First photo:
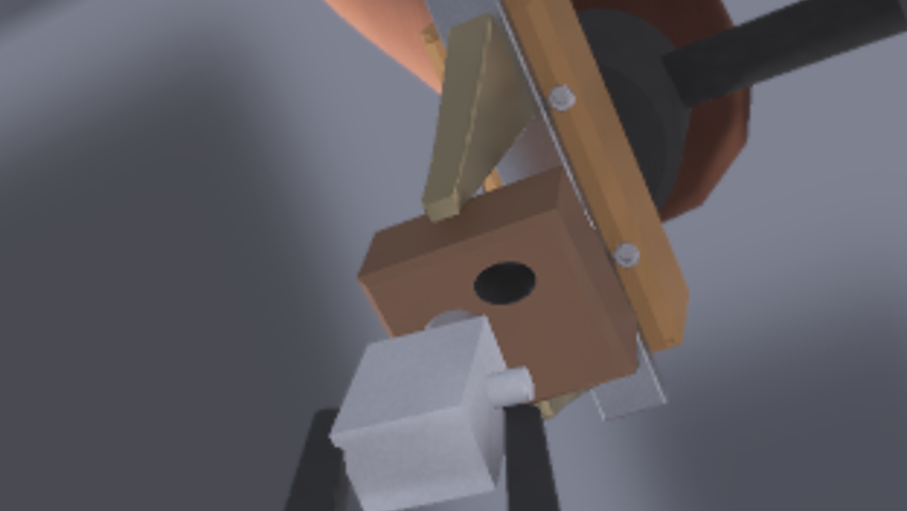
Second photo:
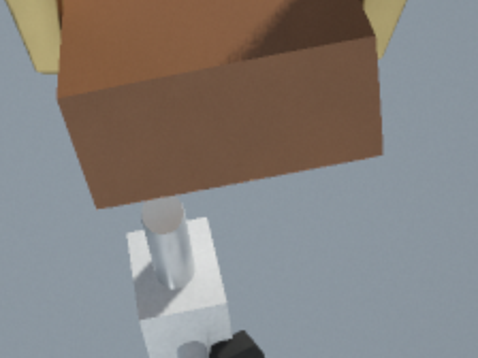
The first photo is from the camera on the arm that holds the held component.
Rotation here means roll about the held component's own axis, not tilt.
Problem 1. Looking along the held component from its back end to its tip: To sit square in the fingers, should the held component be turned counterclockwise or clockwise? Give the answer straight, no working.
Clockwise
